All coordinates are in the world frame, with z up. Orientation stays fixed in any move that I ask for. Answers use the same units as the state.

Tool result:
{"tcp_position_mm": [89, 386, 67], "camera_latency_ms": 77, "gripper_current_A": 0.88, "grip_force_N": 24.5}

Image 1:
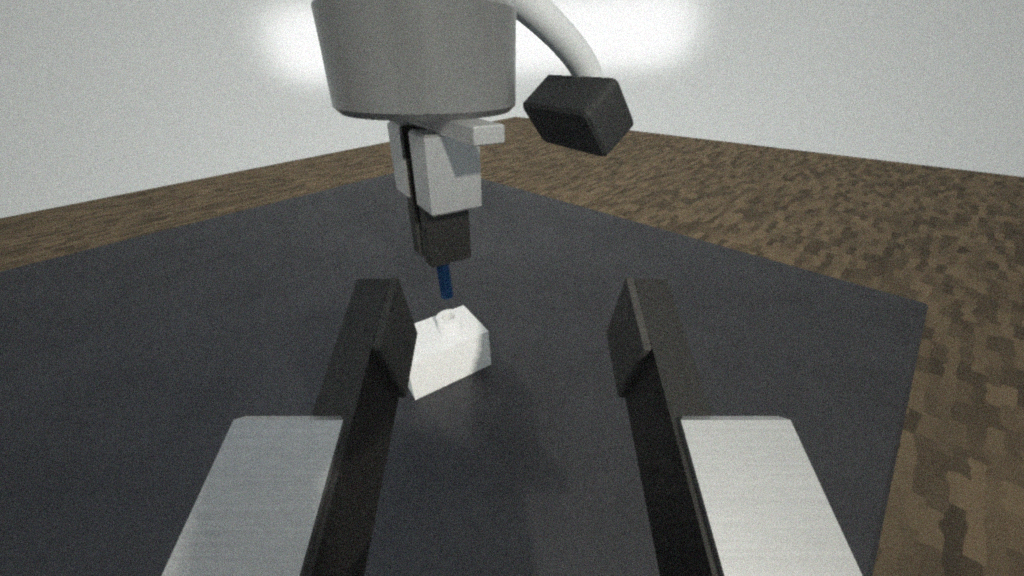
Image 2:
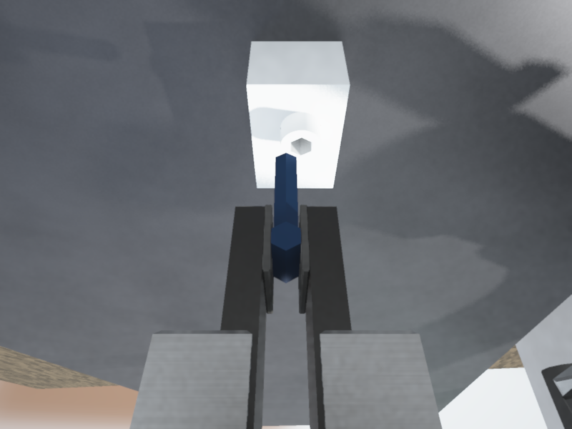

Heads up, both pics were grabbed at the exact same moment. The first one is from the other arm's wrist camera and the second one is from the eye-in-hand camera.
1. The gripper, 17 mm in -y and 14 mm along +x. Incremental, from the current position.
[14, -17, 0]
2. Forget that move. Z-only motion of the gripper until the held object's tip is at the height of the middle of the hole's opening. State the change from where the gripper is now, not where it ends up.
[0, 0, -9]
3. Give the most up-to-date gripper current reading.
0.88 A
